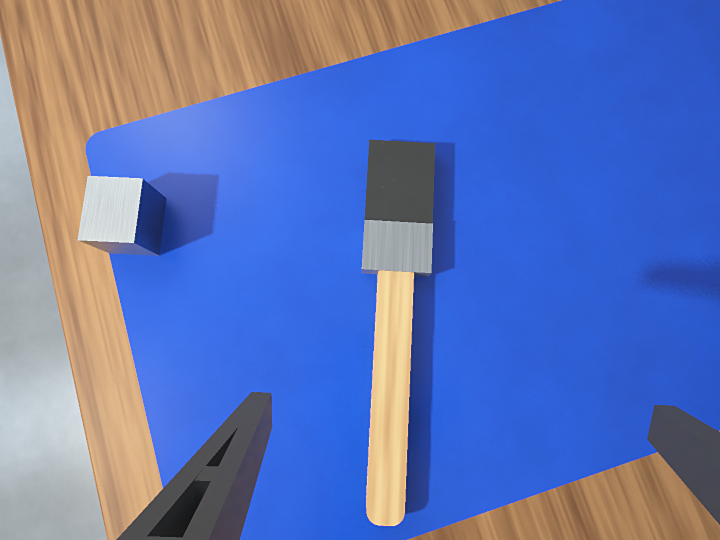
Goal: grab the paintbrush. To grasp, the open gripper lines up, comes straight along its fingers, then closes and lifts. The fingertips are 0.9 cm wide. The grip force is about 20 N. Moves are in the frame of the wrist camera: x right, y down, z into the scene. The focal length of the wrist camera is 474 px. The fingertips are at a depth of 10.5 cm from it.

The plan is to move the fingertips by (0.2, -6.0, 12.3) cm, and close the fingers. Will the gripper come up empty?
Yes

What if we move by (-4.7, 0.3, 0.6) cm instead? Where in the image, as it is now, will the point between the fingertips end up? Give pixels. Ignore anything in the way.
(254, 420)
